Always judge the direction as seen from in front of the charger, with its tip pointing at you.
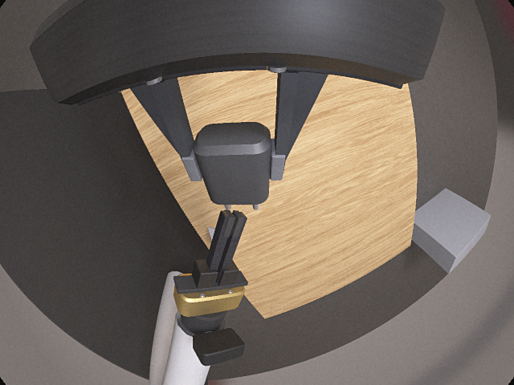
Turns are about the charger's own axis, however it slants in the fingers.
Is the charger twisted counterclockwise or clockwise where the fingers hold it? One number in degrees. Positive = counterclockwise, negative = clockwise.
0
